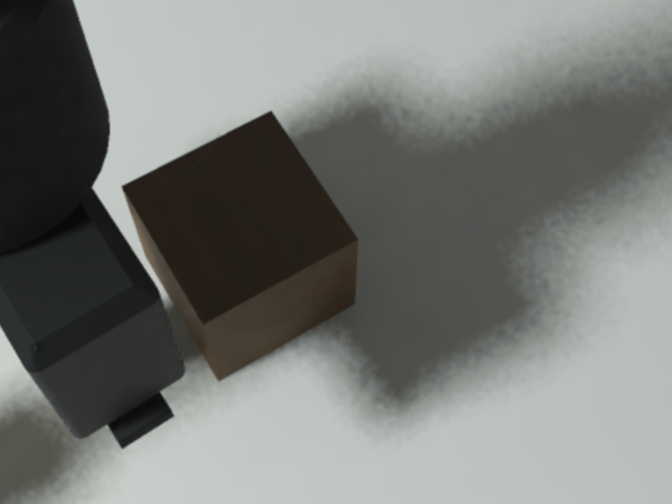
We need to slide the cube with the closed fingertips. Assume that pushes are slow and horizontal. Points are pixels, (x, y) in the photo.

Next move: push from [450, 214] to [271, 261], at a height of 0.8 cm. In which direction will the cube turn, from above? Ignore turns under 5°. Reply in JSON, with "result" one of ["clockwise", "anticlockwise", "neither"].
{"result": "neither"}
